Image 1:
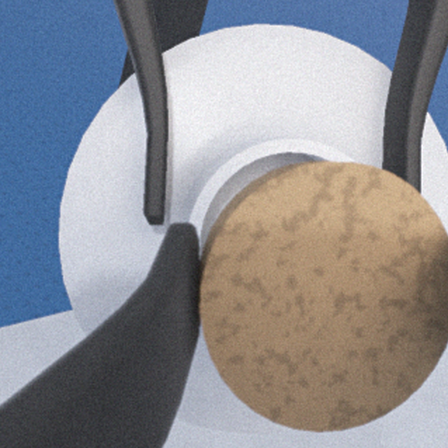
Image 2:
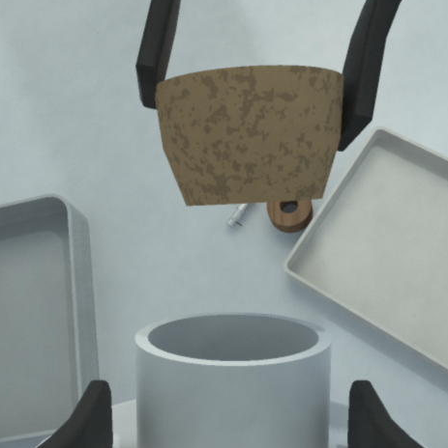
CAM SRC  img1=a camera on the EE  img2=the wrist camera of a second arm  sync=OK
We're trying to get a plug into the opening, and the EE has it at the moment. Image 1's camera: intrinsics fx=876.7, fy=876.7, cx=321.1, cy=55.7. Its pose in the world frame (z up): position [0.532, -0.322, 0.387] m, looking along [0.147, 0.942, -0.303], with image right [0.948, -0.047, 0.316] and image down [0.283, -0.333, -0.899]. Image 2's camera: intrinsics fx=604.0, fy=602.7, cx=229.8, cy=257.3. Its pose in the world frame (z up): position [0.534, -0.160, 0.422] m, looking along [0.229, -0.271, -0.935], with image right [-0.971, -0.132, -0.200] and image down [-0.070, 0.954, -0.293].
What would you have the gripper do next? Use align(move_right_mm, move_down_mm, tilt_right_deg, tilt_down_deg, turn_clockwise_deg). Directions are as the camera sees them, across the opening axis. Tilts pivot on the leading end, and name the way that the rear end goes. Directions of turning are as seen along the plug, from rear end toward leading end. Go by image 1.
align(3.9, 0.8, -3, -3, 0)
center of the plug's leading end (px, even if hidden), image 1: [296, 262]
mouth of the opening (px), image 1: [291, 243]
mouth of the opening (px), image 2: [233, 334]
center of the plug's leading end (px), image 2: [254, 202]
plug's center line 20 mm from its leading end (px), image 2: [248, 97]
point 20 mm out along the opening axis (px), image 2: [233, 236]
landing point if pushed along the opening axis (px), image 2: [252, 335]
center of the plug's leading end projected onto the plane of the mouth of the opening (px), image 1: [270, 239]
